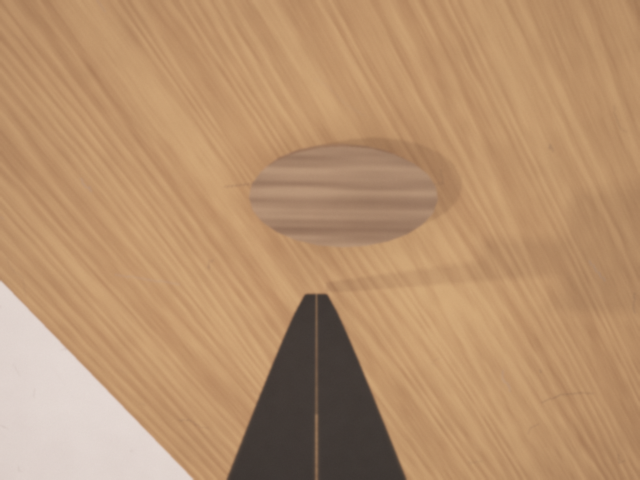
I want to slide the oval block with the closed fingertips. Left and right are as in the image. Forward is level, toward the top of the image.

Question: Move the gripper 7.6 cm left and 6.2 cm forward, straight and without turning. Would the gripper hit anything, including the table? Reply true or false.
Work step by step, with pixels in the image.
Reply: Path of the gripper's tip: (316, 297) to (114, 149)
Height above the table: 0.8 cm to 0.8 cm
Nothing is in the way.
Answer: false

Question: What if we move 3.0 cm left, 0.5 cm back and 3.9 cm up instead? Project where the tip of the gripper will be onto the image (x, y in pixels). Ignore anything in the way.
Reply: (226, 362)

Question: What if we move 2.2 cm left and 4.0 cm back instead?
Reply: (267, 377)
